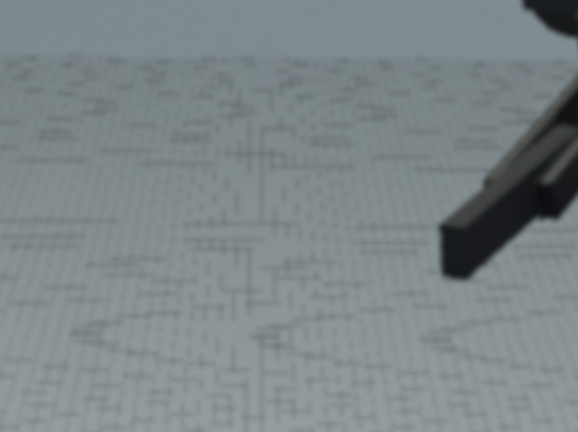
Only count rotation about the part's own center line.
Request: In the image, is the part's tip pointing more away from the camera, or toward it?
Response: toward
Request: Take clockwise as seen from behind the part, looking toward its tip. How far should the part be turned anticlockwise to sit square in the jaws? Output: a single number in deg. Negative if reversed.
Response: -7
